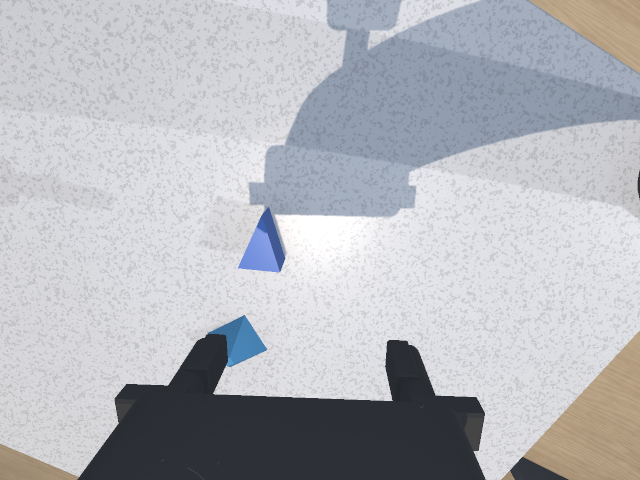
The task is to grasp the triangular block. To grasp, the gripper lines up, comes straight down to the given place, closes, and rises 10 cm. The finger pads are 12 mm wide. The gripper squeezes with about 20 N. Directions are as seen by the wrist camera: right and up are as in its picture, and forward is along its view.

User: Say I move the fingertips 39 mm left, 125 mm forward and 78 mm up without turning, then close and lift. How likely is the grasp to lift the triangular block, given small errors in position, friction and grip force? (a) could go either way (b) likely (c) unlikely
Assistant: a
